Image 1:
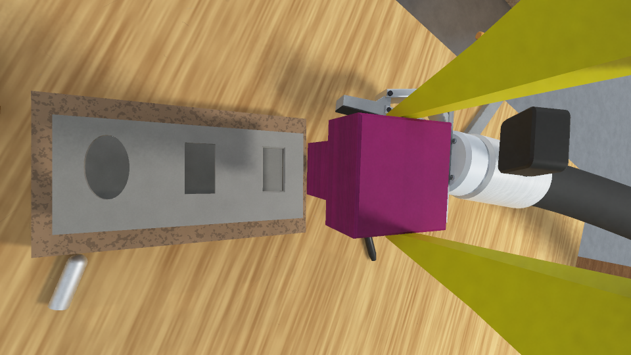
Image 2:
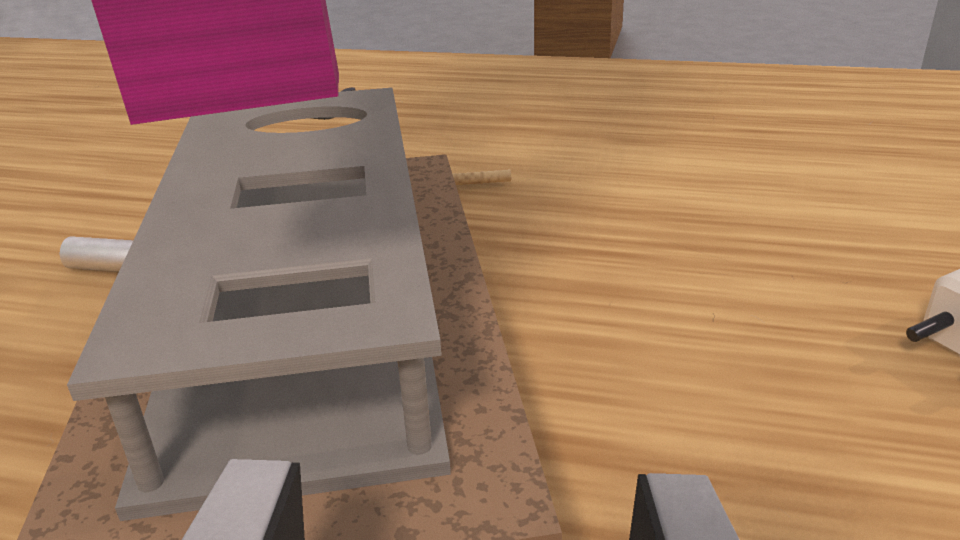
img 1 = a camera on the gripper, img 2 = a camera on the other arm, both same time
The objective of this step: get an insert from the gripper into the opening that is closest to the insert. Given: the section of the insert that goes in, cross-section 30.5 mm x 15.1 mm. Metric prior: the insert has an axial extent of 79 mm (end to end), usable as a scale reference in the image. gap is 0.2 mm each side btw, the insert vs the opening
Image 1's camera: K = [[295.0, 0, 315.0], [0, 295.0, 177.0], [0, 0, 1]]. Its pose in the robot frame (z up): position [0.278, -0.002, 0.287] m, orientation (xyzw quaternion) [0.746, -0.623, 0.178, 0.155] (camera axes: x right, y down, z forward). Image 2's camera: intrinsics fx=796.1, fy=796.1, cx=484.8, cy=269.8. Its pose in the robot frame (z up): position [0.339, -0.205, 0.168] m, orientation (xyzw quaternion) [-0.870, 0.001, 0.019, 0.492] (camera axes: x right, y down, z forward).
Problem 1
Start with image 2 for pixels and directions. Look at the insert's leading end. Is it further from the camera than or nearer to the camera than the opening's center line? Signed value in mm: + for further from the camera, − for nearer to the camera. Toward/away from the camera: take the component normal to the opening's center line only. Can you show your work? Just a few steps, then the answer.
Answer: Image 2: tip at (241, 97), opening at (290, 288)
Image 1: tip at (318, 168), opening at (273, 169)
Let g be the gap along the axis, d the offset away from image 2's camera, and s the offset to the right in image 2
s ≈ -2.0 mm
In image 2 it looks 31.0 mm out along the axis: 0.86 g + 0.51 d = 31.0
In image 1 it looks 27.0 mm out along the axis: 0.33 g - 0.94 d - 0.09 s = 27.0
Solving: g = 43.8 mm, d = -13.1 mm
Answer: -13.1
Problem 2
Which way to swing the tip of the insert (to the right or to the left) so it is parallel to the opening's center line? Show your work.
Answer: Tip at (241, 97)
10 mm back along its center line: (225, 32)
If it were straight, that would be at (228, 33)
The difference has a component of 3.1 px to the left
At about 6.87 px/mm, that's 3.1 / 6.87 = 0.5 mm
Its back end leans asin(0.5 / 10) = 3° that way, so its tip points to the right
Answer: left
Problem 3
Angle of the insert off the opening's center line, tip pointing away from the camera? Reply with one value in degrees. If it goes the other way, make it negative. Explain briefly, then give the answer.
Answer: If it were straight, the insert would be seen about 73° from end-on
It's seen about 77° from end-on
Its back end leans 77 - 73 = 4° further from the camera, so its tip points nearer to the camera
Answer: -4
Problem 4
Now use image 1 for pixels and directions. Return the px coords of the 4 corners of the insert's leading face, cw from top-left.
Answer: (307, 143), (330, 144), (329, 193), (306, 194)
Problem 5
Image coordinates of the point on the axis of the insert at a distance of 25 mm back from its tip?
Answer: (338, 170)
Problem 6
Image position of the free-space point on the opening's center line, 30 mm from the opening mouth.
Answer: (289, 168)
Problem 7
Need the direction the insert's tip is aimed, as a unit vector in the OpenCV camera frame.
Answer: [-0.40, -0.06, 0.91]
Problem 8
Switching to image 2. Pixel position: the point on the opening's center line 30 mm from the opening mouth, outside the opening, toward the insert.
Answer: (264, 148)
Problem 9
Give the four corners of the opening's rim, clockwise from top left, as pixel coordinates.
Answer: (215, 277), (367, 261), (369, 300), (205, 319)
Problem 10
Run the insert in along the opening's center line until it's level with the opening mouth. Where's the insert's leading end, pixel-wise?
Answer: (286, 326)
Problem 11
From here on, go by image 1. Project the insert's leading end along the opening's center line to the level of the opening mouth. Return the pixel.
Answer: (290, 169)
